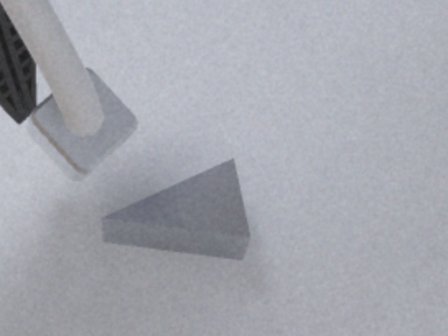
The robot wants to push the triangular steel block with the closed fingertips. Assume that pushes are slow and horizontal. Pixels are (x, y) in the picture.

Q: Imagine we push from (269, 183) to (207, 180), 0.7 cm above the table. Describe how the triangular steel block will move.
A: It slides, and turns counterclockwise by about 40° (seen from above).
